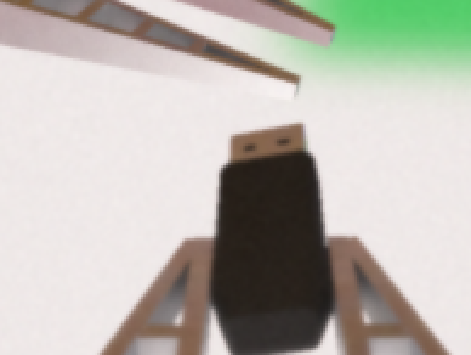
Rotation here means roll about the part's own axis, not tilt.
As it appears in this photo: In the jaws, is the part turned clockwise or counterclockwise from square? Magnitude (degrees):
counterclockwise, 11 degrees

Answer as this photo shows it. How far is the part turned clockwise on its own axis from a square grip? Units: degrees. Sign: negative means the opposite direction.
-11

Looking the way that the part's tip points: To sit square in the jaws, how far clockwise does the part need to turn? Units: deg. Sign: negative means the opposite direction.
11

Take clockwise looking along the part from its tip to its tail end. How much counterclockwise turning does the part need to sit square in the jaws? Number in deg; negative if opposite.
11
